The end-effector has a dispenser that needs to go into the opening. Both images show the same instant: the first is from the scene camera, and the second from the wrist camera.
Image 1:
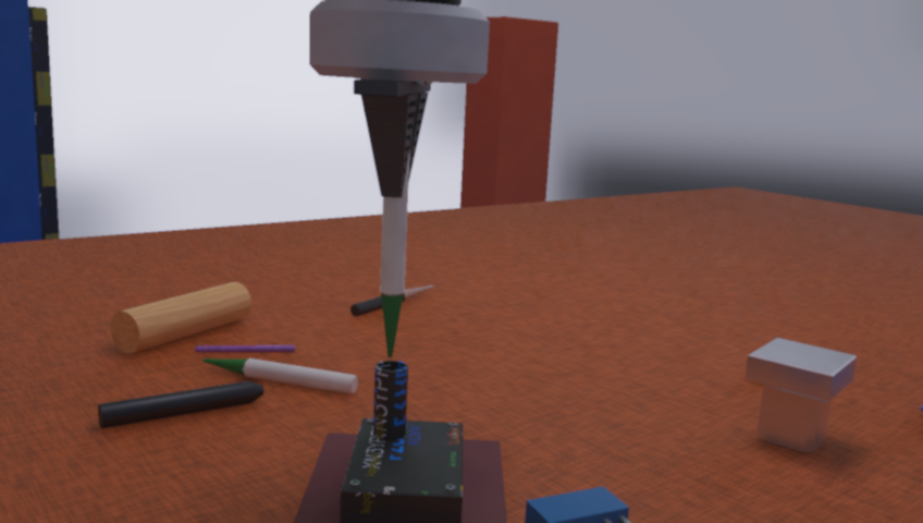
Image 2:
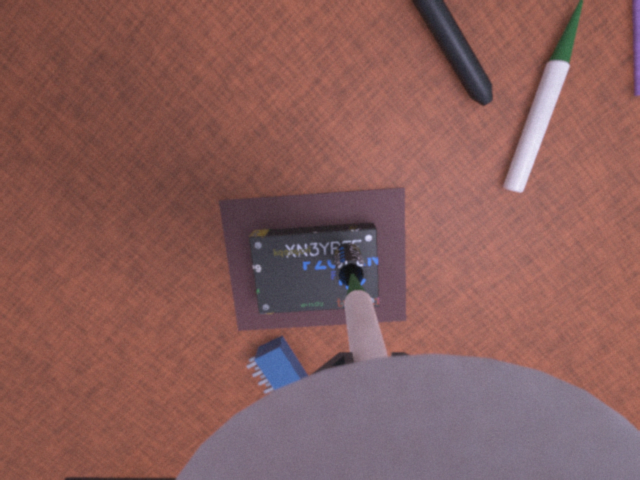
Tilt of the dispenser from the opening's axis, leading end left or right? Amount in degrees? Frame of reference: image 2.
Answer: 0°
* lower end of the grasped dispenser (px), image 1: [389, 357]
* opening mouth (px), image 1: [391, 365]
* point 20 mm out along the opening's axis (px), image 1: [393, 326]
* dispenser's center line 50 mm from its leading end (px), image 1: [393, 258]
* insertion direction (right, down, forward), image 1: [-0.05, 0.97, 0.22]
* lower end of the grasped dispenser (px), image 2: [352, 275]
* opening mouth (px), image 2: [351, 275]
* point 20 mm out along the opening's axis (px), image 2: [353, 289]
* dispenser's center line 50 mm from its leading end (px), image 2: [361, 320]
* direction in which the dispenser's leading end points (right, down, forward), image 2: [0.00, -0.27, 0.96]
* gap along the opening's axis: 4 mm
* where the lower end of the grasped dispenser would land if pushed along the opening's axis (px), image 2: [352, 273]
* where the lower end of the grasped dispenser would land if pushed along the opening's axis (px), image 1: [389, 365]
